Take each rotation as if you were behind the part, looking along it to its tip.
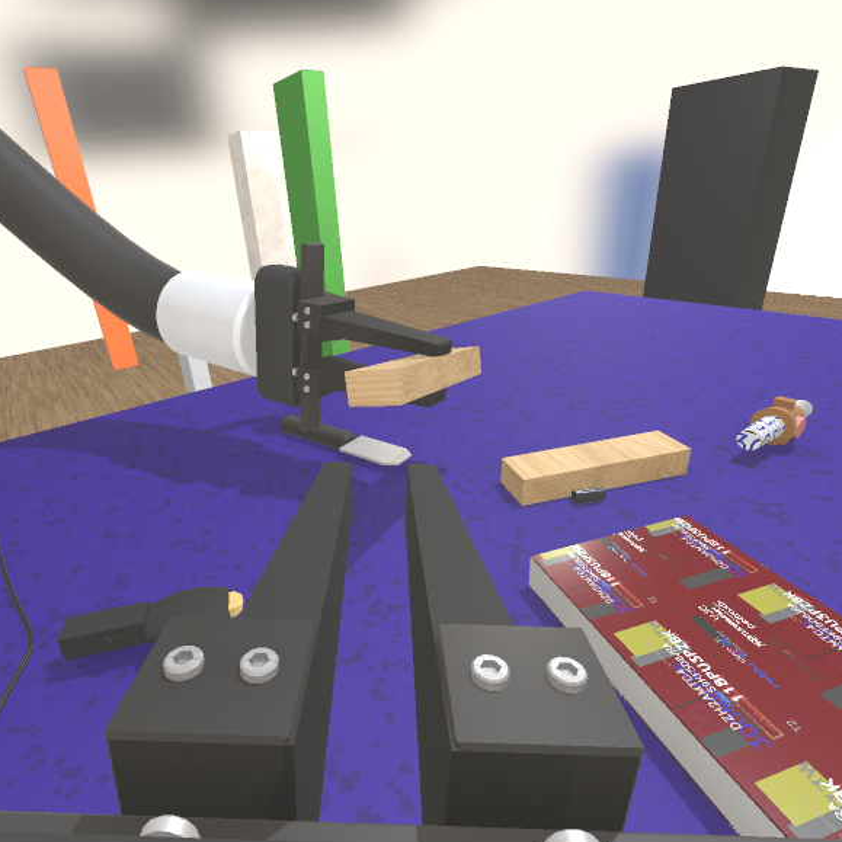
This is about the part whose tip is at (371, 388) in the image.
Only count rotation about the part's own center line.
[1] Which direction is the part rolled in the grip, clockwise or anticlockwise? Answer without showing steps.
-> Clockwise
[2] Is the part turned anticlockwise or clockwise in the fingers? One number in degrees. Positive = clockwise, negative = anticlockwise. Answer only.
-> 15.3
